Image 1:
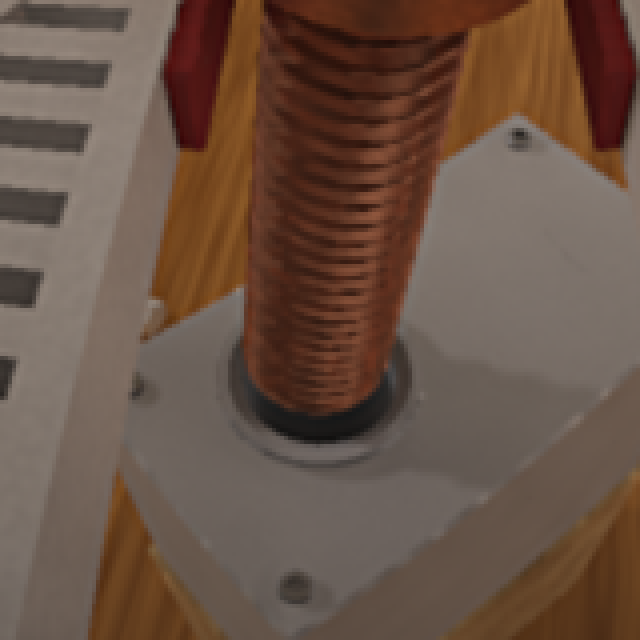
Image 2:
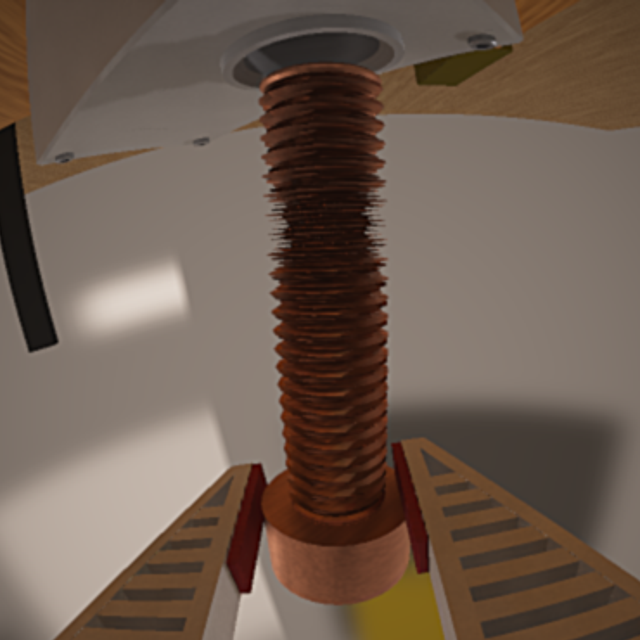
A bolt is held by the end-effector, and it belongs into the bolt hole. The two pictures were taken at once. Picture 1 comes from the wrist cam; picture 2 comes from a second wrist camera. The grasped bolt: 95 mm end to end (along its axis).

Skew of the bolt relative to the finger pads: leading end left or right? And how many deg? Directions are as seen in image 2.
8 deg right
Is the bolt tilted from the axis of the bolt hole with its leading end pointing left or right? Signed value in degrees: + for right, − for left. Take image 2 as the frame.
+6
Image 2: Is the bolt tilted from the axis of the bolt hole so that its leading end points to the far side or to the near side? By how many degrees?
1 deg to the far side
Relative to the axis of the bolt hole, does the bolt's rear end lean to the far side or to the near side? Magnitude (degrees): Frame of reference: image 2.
1 deg to the near side
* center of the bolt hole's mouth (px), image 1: (319, 372)
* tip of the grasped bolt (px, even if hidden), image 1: (314, 355)
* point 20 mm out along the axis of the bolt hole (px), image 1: (315, 298)
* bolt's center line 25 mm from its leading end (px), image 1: (329, 257)
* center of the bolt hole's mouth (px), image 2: (313, 64)
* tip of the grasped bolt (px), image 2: (320, 80)
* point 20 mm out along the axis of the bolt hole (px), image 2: (331, 178)
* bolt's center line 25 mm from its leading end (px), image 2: (326, 226)
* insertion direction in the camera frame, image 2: [-0.14, -0.89, -0.43]
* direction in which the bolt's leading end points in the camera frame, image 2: [-0.04, -0.90, -0.43]
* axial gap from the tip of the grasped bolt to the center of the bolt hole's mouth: 2.7 mm
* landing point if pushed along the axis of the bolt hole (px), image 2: (317, 66)
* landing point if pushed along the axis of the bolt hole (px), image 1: (315, 364)
